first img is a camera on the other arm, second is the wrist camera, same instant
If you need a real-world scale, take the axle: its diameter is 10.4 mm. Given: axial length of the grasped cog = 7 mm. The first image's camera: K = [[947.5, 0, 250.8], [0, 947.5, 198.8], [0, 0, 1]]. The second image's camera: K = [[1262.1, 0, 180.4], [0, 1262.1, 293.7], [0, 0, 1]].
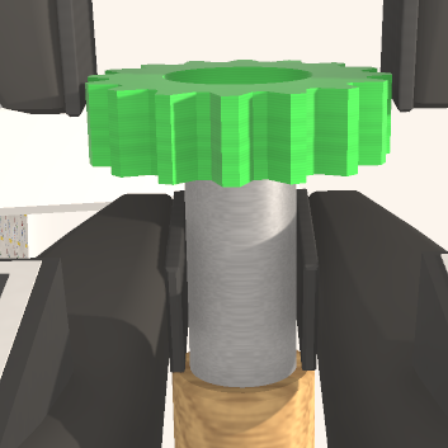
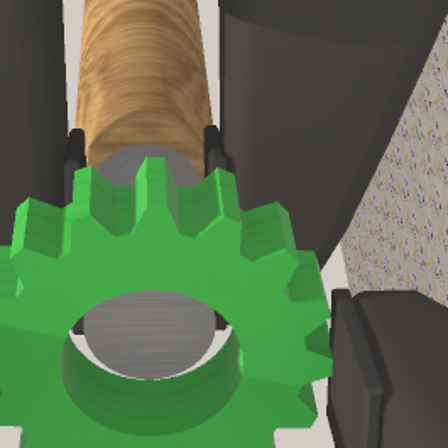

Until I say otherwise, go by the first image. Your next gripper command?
Shift the grasped cog 1.6 mm away from the viewer. Then push it straight on.
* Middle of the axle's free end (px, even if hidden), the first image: [239, 150]
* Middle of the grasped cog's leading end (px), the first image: [239, 152]
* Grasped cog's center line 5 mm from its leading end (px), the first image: [238, 97]
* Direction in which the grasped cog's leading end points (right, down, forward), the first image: [0.01, 0.97, 0.24]
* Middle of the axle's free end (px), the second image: [149, 326]
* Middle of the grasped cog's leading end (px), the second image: [150, 311]
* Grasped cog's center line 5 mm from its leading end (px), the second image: [151, 349]
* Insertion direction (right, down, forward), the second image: [-0.04, -0.56, 0.83]
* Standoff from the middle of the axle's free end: 0.2 mm
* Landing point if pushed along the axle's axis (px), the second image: [150, 310]
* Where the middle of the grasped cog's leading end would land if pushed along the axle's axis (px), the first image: [239, 154]
